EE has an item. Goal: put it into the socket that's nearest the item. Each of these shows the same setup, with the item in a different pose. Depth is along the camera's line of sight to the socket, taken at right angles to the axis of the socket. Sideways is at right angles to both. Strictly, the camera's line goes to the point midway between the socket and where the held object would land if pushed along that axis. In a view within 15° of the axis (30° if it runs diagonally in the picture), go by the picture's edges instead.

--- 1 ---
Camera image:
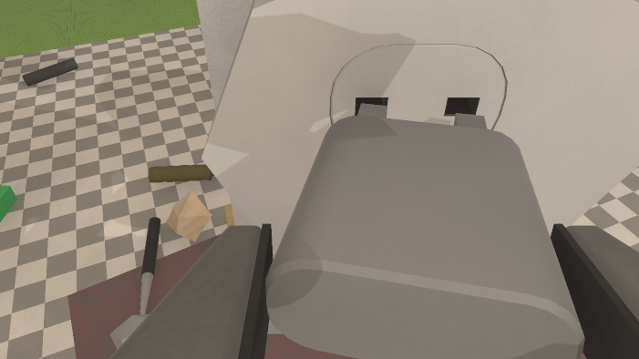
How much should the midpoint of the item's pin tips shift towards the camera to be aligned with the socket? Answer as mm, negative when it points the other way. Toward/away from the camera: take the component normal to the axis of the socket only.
0.2
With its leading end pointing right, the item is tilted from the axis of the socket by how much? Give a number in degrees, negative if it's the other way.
8
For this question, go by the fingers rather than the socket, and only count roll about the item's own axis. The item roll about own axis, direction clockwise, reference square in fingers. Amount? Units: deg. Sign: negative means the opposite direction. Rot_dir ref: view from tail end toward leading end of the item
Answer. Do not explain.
1
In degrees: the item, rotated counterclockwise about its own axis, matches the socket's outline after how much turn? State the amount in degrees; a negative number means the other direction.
0
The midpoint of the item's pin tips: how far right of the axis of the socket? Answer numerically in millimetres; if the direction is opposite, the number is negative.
0.2
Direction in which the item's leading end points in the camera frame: [0.21, -0.46, 0.87]

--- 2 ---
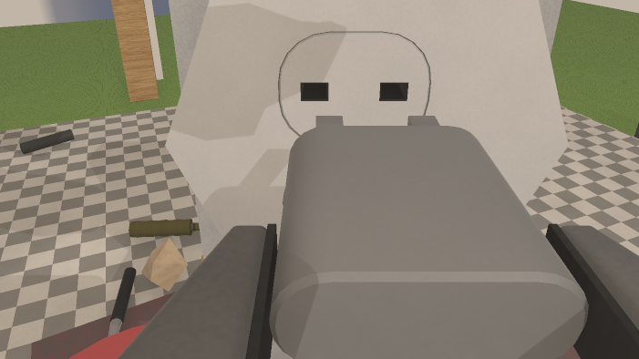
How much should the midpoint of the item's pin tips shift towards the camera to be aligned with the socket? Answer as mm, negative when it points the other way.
1.6
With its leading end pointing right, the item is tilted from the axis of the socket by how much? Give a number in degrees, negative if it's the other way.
0
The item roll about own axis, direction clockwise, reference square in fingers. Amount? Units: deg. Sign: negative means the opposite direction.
0
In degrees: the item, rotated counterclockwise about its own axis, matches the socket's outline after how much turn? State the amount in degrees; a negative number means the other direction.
0
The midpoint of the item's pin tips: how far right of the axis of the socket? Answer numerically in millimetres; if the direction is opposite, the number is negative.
3.4
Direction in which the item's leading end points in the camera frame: [0.00, -0.43, 0.91]

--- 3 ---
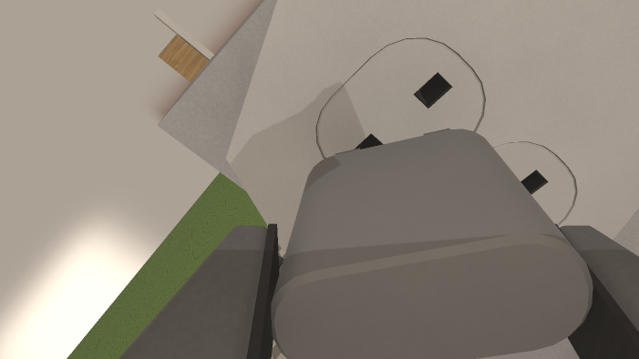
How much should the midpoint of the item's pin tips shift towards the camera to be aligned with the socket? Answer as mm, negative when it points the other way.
4.5
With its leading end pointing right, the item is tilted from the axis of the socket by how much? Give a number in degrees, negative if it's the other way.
2
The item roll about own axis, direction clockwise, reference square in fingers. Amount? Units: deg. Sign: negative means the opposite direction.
-15
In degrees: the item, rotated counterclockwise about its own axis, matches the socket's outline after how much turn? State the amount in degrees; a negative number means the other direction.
32
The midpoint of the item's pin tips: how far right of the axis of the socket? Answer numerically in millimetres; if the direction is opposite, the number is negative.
-3.6
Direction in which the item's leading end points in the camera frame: [0.09, -0.29, 0.95]

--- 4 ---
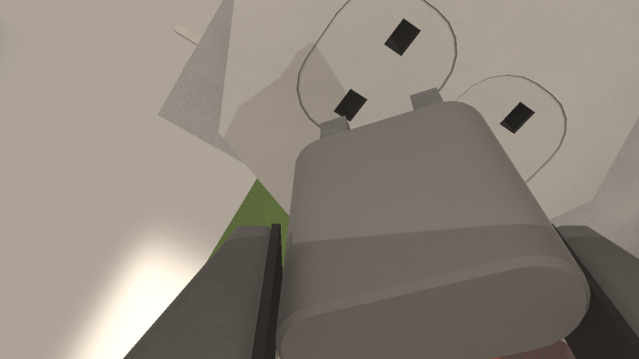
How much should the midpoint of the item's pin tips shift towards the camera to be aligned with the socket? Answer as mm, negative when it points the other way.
5.5
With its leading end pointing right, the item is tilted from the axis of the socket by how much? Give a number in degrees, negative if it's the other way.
2
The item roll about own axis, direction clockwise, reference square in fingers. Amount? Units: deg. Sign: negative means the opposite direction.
-20
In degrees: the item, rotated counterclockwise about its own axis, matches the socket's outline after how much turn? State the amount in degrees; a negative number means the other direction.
36
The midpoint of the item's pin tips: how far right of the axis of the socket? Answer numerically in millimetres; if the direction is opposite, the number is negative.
-1.9
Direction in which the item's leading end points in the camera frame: [0.02, -0.48, 0.88]
